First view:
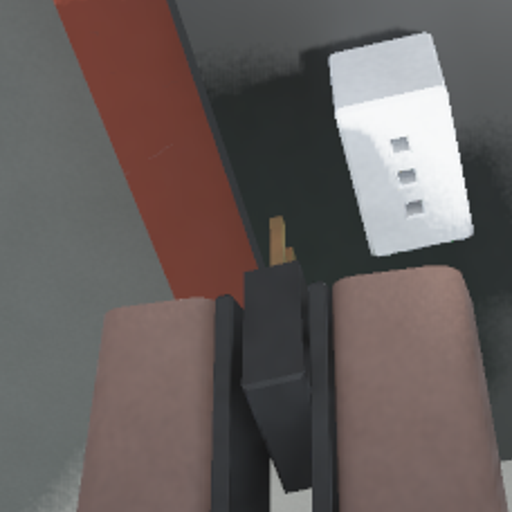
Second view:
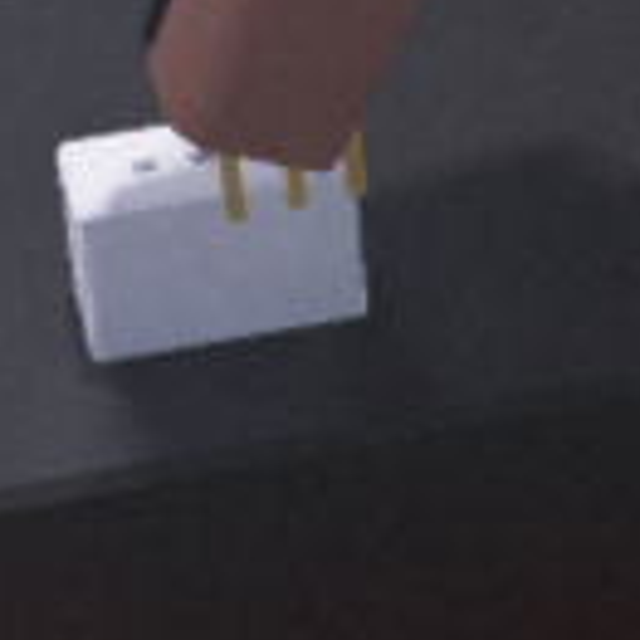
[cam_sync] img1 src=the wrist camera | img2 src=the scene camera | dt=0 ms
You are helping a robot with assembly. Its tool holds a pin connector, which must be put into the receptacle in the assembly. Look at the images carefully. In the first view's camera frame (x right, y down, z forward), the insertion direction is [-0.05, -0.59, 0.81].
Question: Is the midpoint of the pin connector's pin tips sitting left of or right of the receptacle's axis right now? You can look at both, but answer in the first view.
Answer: Left
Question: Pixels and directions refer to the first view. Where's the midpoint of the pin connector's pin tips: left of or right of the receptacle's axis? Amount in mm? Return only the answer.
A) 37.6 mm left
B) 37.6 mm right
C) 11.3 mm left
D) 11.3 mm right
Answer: C
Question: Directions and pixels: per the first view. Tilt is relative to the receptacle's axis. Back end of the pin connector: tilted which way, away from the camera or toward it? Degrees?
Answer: Toward the camera, 2°
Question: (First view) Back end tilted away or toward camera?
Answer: toward
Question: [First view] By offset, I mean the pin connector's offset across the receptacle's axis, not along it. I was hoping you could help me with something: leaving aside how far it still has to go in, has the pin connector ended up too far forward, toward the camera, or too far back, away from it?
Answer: back
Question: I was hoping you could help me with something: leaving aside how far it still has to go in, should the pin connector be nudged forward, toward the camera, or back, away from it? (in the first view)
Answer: forward
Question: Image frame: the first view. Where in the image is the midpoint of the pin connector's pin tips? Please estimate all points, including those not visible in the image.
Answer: (287,253)
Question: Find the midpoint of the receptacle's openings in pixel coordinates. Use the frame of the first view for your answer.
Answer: (407,178)
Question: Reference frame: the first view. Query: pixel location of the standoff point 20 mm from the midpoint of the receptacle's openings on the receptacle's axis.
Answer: (438,333)
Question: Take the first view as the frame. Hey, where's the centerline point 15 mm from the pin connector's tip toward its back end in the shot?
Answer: (291,366)
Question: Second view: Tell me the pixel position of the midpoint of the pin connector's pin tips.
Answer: (297,204)
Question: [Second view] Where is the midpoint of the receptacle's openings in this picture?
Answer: (204,154)
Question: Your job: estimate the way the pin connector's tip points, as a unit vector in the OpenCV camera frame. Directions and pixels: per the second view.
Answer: [0.09, 0.90, 0.43]
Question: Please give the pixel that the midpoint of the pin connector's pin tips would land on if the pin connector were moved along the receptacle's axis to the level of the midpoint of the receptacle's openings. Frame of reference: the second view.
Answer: (300,236)
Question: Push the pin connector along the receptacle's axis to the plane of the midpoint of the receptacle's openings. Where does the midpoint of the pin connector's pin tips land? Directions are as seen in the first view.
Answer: (287,238)
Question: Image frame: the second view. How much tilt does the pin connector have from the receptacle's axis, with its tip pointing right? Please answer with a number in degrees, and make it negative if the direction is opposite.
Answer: 2
